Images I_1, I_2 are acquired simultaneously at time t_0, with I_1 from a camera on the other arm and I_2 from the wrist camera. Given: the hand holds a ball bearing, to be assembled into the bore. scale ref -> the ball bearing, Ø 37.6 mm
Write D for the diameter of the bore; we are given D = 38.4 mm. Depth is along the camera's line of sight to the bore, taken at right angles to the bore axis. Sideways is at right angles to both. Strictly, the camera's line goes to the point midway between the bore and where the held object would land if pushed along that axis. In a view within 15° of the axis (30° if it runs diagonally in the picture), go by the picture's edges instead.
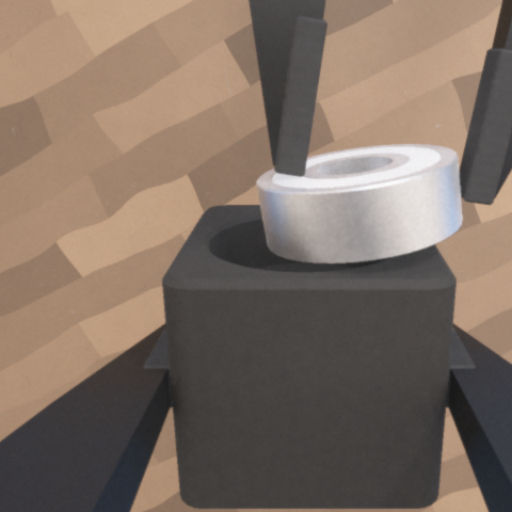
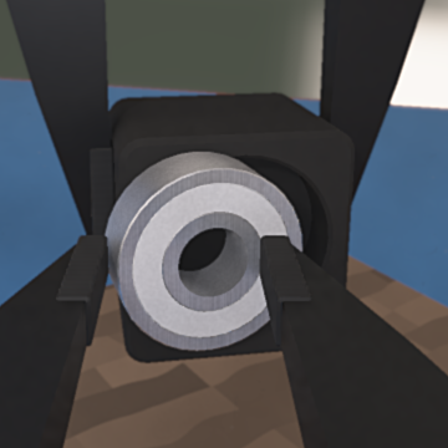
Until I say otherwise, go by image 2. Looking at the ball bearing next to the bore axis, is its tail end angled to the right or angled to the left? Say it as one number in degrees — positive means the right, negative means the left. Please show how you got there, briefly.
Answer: Leading end at (193, 239)
10 mm back along its center line: (209, 258)
If it were straight, that would be at (202, 258)
The difference has a component of 7.0 px to the right
At about 5.16 px/mm, that's 7.0 / 5.16 = 1.4 mm
Its tail end leans asin(1.4 / 10) = 8° that way, so its leading end points to the left
Final answer: 8
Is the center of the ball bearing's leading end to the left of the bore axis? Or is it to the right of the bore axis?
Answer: left
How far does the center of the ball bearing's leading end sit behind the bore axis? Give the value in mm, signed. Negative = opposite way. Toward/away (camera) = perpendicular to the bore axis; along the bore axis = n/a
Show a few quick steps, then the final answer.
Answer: Image 2: leading end at (193, 239), bore at (243, 245)
Image 1: leading end at (362, 227), bore at (304, 237)
Let g be the gap along the axis, d the offset away from image 2's camera, and s the offset to the right in image 2
s ≈ -8.8 mm
In image 2 it looks -6.2 mm out along the axis: 0.44 g + 0.9 d + 0.06 s = -6.2
In image 1 it looks 1.8 mm out along the axis: 0.95 g + 0.27 d - 0.13 s = 1.8
Solving: g = 2.9 mm, d = -7.7 mm
Final answer: -7.7
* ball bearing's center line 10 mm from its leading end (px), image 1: (356, 177)
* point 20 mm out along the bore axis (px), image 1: (304, 136)
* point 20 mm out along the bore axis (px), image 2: (267, 285)
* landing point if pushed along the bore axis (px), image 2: (191, 234)
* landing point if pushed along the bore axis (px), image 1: (362, 242)
